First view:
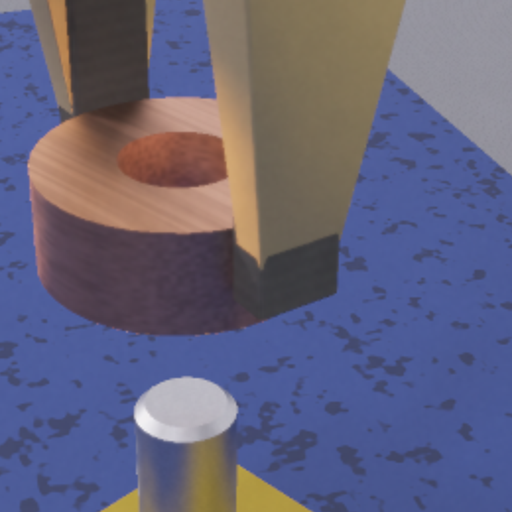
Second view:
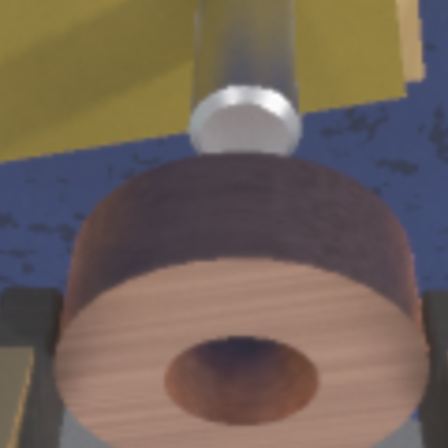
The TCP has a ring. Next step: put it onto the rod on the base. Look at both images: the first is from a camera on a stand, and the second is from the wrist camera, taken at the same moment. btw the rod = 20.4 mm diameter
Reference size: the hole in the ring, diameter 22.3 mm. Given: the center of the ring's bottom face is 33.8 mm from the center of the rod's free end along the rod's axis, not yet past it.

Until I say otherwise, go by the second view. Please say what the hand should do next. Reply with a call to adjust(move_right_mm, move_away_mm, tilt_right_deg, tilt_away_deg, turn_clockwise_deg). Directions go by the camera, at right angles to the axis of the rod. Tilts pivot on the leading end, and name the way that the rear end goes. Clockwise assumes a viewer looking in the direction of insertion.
adjust(0.2, 0.3, 0, 0, 0)

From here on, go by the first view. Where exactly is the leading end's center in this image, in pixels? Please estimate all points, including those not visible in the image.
[182, 256]

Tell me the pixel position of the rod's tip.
[185, 401]

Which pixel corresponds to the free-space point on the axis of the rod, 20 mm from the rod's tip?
[183, 317]

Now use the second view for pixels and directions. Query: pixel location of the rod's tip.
[244, 138]

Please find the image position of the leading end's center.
[242, 277]

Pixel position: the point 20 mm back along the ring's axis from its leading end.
[242, 383]

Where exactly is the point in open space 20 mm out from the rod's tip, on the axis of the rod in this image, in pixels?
[244, 216]

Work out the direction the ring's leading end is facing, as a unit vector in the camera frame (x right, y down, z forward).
[-0.01, -0.74, 0.67]

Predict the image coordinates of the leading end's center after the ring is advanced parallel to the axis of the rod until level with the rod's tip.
[243, 137]

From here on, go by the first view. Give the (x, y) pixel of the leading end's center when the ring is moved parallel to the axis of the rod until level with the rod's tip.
[185, 402]

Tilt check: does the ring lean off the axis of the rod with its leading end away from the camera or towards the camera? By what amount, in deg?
0°

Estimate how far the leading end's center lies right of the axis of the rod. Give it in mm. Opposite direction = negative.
-0.1
